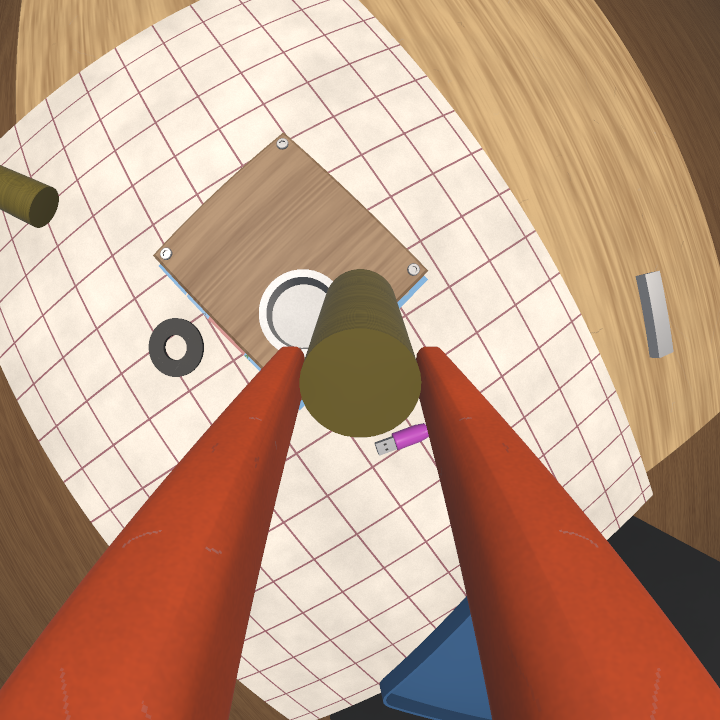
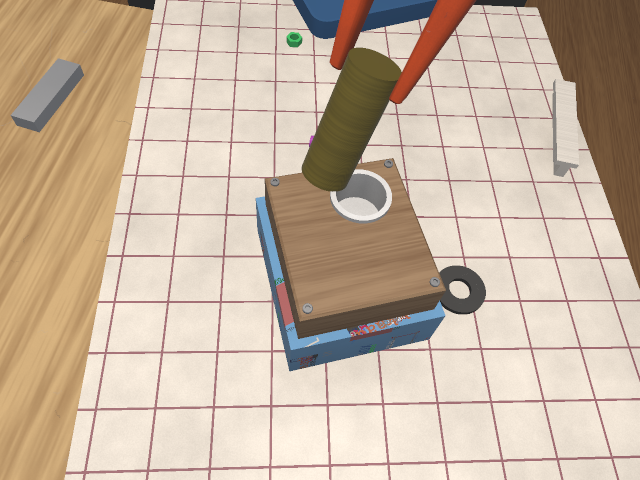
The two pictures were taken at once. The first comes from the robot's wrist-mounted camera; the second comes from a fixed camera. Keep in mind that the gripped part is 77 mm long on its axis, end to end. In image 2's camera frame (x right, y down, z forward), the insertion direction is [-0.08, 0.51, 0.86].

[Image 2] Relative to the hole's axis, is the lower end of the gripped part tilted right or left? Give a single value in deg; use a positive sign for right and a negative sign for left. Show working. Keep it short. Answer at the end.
Lower end at (324, 174)
50 mm back along its center line: (355, 107)
If it were straight, that would be at (332, 117)
The difference has a component of 20.9 px right
At about 1.84 px/mm, that's 20.9 / 1.84 = 11.4 mm
Its back end leans asin(11.4 / 50) = 13° that way, so its lower end points left
So: -13
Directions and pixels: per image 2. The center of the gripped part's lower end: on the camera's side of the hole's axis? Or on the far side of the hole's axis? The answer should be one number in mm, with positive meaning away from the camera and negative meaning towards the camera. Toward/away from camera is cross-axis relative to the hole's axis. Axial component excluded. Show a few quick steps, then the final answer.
Lower end at (324, 174), hole at (361, 194)
Gap along the axis ≈ 5.5 mm
Pushed straight in, it lands at (324, 179)
Its miss has a component of 7.6 px away from the camera
Scale that way ≈ 1.31 px/mm
Offset = 7.6 / 1.31 = 5.8 mm
So: 5.8
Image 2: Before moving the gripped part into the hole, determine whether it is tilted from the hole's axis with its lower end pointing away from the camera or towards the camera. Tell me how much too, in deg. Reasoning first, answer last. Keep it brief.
Lower end at (324, 174)
50 mm back along its center line: (355, 107)
If it were straight, that would be at (332, 117)
The difference has a component of 18.7 px away from the camera
At about 1.36 px/mm, that's 18.7 / 1.36 = 13.7 mm
Its back end leans asin(13.7 / 50) = 16° that way, so its lower end points towards the camera
So: 16 degrees towards
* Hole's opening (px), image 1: (302, 312)
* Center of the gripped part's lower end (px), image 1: (360, 304)
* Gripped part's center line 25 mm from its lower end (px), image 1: (360, 321)
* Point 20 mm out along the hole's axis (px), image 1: (301, 309)
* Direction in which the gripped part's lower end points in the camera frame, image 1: [0.00, -0.36, 0.93]
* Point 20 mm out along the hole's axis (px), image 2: (365, 174)
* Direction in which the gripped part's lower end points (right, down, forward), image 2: [-0.34, 0.67, 0.66]
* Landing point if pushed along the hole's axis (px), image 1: (358, 305)
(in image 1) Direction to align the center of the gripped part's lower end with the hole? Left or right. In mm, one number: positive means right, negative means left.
-24.5
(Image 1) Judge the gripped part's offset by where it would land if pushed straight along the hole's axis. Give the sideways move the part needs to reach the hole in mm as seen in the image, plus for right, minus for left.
-24.5 mm
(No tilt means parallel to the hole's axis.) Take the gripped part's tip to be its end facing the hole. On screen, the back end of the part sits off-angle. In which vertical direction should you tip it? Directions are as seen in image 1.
Up
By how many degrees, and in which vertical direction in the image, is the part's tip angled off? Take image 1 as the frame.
20° up
